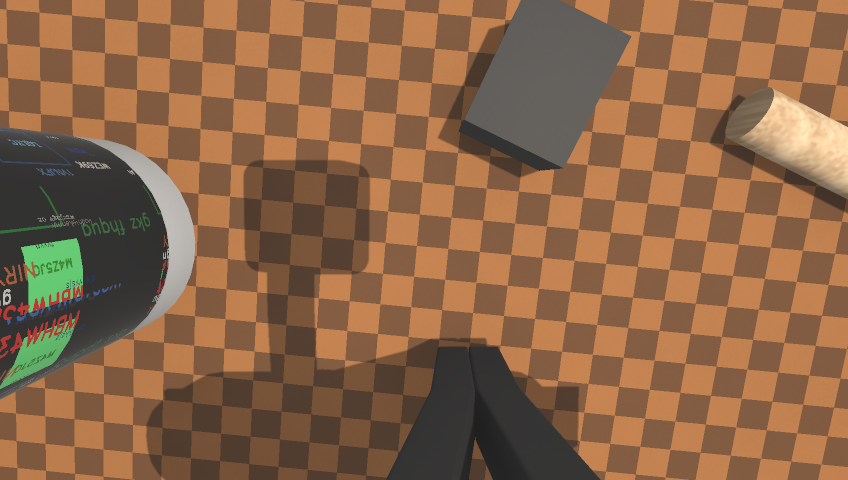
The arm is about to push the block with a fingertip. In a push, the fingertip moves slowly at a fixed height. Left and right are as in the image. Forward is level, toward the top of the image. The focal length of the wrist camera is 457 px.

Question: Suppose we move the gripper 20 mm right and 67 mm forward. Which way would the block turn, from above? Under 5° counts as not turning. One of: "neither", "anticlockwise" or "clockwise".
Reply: anticlockwise
